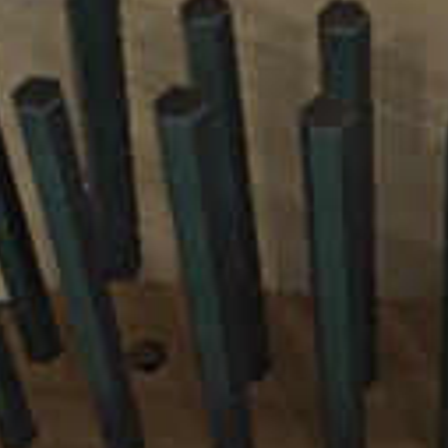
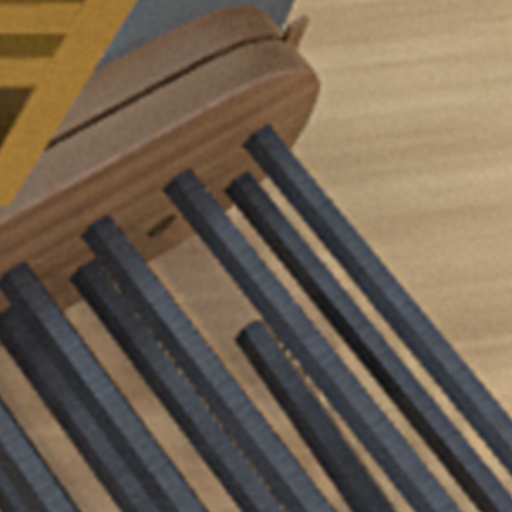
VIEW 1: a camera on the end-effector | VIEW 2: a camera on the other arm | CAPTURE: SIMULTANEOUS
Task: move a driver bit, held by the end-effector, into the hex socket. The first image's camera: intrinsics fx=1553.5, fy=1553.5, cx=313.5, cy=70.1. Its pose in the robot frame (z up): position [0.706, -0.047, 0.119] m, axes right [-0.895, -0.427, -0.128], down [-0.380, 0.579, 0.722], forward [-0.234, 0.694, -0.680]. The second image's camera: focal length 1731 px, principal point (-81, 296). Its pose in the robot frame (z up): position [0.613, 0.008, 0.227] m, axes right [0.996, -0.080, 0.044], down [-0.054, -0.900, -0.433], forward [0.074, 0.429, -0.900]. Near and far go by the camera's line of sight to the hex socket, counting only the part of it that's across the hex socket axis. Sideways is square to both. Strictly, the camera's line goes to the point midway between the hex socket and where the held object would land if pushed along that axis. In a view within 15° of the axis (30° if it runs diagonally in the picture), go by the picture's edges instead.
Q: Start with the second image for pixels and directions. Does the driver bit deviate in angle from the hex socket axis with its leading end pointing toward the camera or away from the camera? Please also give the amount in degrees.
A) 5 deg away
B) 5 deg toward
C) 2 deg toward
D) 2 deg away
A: A
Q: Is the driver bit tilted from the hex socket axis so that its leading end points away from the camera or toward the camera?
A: away
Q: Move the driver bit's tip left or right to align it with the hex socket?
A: left
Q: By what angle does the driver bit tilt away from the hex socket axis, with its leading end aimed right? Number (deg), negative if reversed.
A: 3
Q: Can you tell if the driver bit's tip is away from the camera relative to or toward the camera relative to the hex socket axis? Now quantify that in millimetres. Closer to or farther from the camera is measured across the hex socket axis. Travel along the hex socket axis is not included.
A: 0.3 mm away
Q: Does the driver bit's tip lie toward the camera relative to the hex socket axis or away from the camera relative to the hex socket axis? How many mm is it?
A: 0.3 mm away
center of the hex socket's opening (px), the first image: (146, 356)
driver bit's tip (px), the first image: (120, 264)
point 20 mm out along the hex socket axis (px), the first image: (126, 261)
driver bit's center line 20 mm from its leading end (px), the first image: (109, 164)
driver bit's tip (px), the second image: (248, 329)
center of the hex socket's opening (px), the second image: (162, 225)
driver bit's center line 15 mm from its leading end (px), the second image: (310, 418)
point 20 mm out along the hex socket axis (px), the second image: (248, 336)
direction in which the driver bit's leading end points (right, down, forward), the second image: [-0.46, -0.78, 0.42]
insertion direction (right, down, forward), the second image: [-0.54, -0.77, 0.34]
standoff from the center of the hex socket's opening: 19.2 mm
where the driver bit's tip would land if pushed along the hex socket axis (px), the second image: (166, 223)
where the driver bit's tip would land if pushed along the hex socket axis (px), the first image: (140, 355)
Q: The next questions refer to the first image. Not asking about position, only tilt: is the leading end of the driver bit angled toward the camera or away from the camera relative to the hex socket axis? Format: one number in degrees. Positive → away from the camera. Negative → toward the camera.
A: 5
